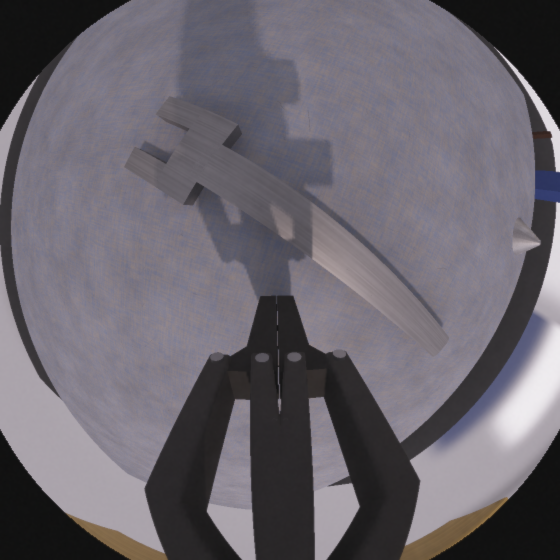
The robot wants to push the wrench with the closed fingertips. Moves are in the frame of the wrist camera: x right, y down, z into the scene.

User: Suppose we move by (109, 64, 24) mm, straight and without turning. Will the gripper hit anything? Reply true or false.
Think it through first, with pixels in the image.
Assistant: Path of the gripper's tip: (276, 307) to (399, 369)
Height above the table: 8 mm to 8 mm
Nothing is in the way.
Answer: false

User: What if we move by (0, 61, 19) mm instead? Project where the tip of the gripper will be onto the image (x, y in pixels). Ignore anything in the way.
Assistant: (278, 381)

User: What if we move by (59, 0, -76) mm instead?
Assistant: (460, 332)

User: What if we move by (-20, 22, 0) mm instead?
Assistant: (244, 342)
